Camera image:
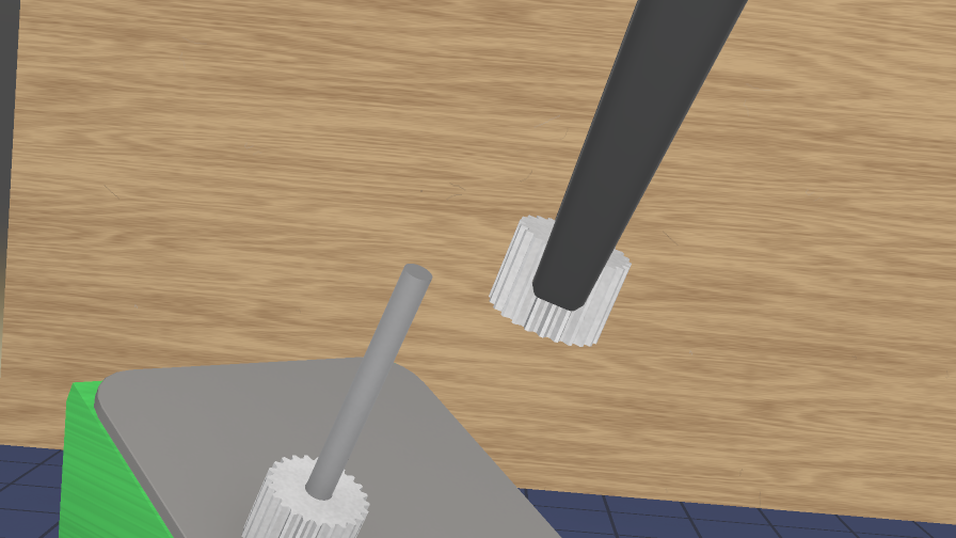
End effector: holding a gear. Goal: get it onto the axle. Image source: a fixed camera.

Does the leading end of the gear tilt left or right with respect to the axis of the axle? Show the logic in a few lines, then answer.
Leading end at (543, 317)
10 mm back along its center line: (565, 265)
If it were straight, that would be at (568, 268)
The difference has a component of 3.7 px left
At about 6.03 px/mm, that's 3.7 / 6.03 = 0.6 mm
Its tail end leans asin(0.6 / 10) = 3° that way, so its leading end points right
Final answer: right

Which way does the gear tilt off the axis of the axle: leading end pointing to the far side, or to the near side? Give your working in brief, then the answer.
If it were straight, the gear would be seen about 65° from end-on
It's seen about 72° from end-on
Its tail end leans 72 - 65 = 7° to the far side, so its leading end points to the near side
Final answer: near side

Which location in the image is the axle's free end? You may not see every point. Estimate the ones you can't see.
(418, 272)

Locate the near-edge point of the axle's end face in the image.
(415, 277)

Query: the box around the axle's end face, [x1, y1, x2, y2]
[404, 263, 432, 280]

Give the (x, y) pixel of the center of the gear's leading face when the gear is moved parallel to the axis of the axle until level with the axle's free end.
(539, 326)
